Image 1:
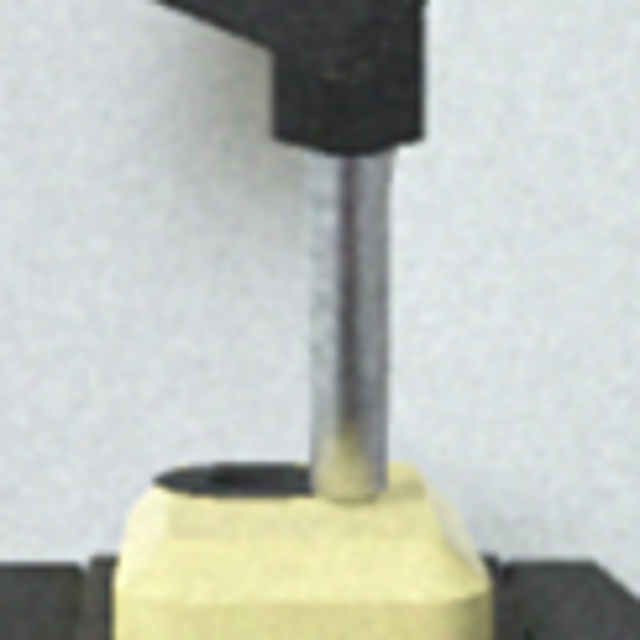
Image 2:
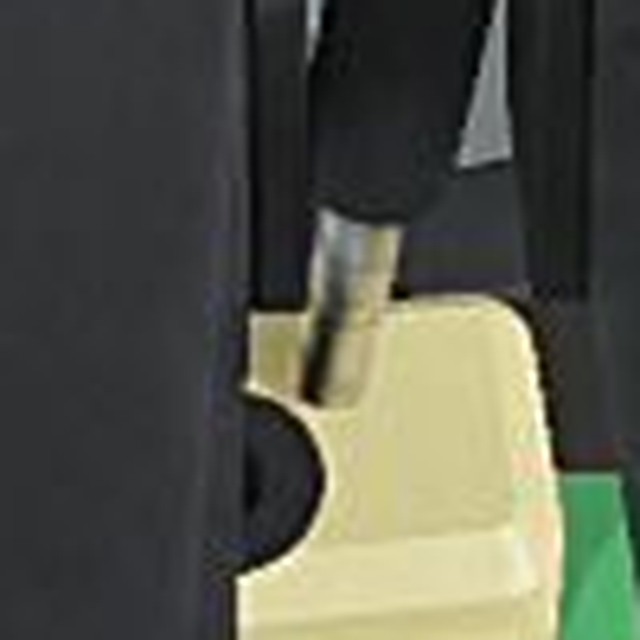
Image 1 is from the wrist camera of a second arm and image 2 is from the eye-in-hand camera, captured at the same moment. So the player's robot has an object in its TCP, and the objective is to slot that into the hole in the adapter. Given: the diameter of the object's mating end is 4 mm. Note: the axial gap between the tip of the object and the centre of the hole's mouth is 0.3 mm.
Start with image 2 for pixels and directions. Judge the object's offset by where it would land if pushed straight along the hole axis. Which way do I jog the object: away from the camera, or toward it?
toward
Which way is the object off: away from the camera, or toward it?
away
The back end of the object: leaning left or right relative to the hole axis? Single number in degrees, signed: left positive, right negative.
-8
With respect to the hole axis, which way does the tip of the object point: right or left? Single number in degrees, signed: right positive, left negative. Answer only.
-8
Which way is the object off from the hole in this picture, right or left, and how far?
Right, 6 mm
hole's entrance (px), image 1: [252, 480]
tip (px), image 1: [348, 496]
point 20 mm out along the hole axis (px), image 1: [252, 91]
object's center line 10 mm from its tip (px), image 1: [349, 300]
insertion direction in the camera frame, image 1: [-0.01, 0.98, 0.17]
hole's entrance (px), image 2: [218, 481]
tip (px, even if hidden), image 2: [327, 383]
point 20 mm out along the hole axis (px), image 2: [203, 234]
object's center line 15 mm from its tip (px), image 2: [366, 200]
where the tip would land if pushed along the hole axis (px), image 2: [327, 387]
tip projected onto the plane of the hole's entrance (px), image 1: [348, 502]
